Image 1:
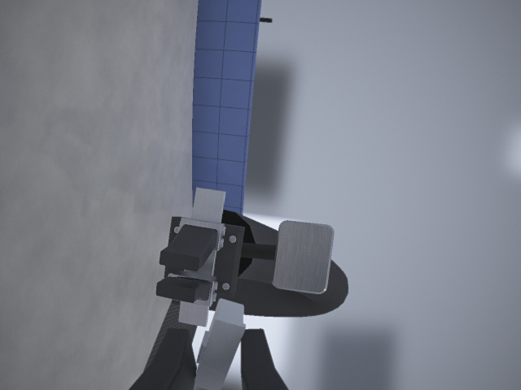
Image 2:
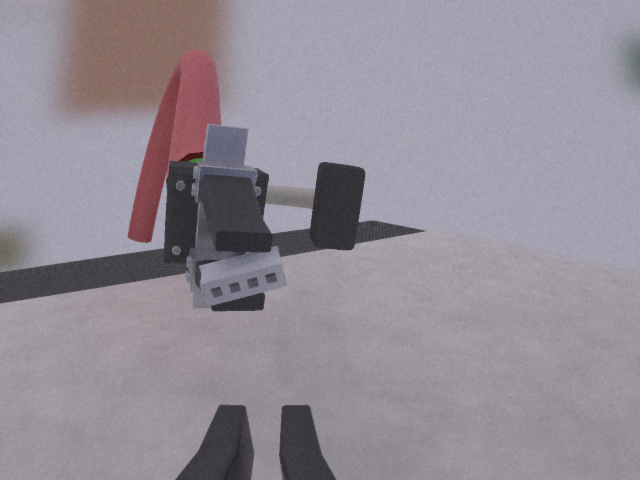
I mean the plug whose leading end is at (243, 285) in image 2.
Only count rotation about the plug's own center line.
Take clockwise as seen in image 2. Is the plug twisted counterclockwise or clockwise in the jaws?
Counterclockwise
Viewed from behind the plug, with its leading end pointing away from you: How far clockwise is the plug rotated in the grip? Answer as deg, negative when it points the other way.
20
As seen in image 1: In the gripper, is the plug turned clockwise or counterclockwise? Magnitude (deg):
20 degrees clockwise
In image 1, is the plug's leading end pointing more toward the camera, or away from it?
Away
